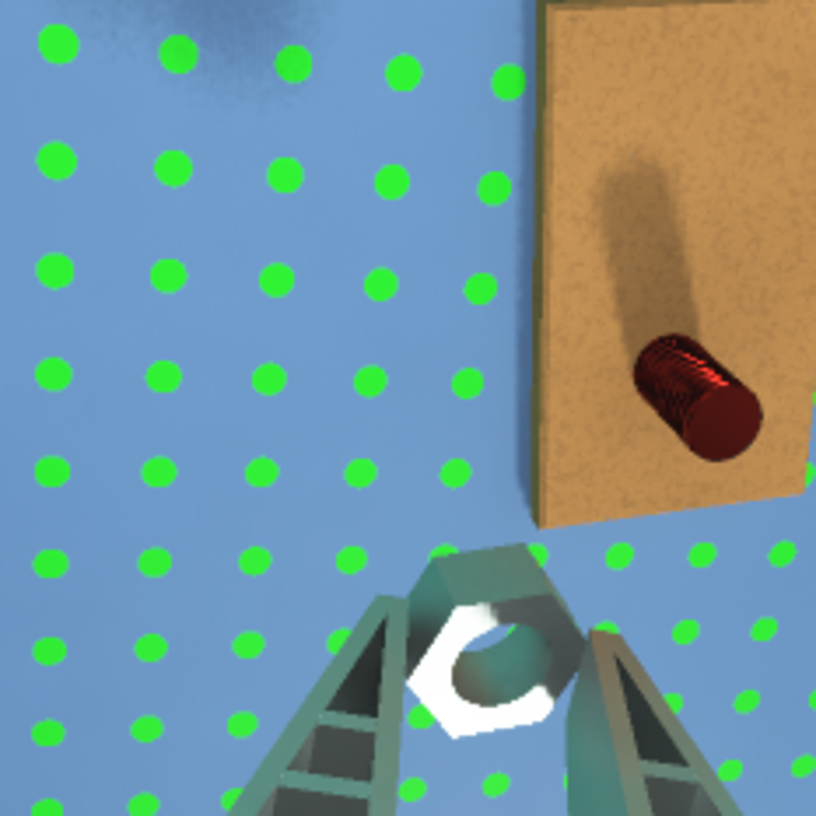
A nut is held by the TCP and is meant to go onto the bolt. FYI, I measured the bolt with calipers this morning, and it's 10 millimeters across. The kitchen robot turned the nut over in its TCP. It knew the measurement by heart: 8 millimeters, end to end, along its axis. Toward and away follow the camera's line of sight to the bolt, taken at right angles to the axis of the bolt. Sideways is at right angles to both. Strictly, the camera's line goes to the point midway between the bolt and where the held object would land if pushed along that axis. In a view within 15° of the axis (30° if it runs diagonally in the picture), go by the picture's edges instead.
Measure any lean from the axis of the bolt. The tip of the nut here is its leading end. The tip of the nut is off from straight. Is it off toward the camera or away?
toward

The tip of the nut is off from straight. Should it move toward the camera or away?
away

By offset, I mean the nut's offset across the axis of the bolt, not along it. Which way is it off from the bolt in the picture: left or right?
Left
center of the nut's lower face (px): (475, 612)
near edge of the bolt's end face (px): (706, 396)
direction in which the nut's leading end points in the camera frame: [-0.29, -0.53, 0.80]

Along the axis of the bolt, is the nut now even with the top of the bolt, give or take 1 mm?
no
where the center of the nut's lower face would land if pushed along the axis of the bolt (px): (429, 521)
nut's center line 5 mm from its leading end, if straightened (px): (489, 638)
